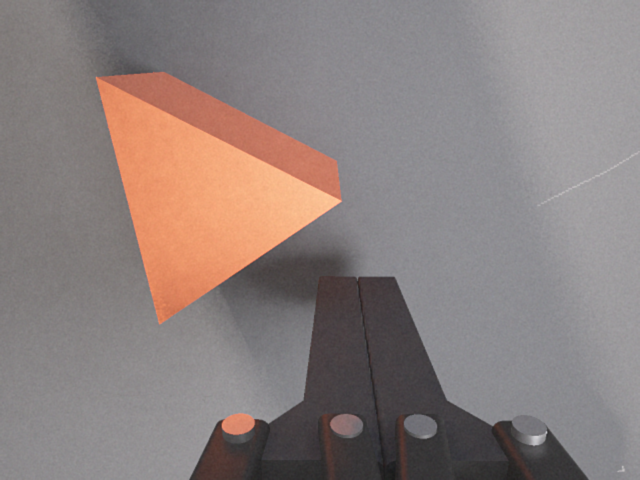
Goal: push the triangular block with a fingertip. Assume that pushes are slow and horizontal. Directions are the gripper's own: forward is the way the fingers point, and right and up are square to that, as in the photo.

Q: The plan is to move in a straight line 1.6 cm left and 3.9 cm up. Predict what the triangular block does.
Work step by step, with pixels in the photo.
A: The push goes from [356, 313] to [291, 160].
In the photo, it goes mostly up.
The center of mass is at [220, 182].
The push's line passes right of the center of mass.
Pushing up, right of the center of mass, turns it counterclockwise.
Answer: It slides, and turns counterclockwise by about 45° (seen from above).

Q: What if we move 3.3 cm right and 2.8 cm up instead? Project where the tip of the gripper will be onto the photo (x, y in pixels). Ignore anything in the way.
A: [498, 206]

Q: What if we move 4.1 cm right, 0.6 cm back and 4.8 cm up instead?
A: [553, 125]

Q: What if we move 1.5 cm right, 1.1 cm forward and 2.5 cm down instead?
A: [405, 374]

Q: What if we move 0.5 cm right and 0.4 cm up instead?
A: [375, 297]

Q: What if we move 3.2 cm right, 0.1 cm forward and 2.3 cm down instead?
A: [474, 389]
